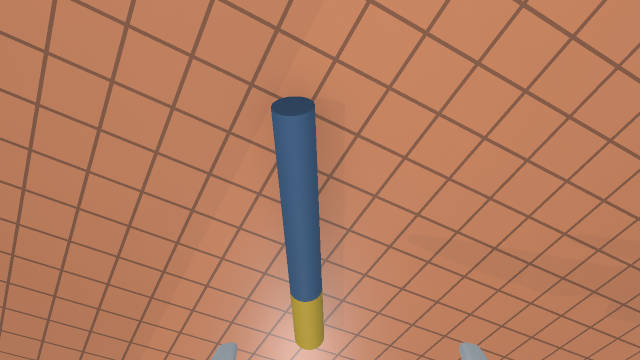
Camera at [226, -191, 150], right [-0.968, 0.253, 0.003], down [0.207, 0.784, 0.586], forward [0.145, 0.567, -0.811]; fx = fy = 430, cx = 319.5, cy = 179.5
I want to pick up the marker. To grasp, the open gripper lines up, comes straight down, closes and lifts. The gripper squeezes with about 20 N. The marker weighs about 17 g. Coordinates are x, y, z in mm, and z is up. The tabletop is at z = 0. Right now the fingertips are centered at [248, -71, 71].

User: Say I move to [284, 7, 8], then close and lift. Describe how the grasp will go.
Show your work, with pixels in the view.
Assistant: Open fingertips: [244, 331] and [372, 332]
Their height above the table: 8 mm
Way in: clear.
The fingers overlap it by 8 mm from their tips.
Width at the pads: 15 mm
Once gripped, the pads press on it head-on.
Weight: about 17 g
Center of mass: [302, 245], 66 mm horizontally from the middle of where it's gripped
The pads can hold that.
Answer: It's held firmly, and lifts cleanly.
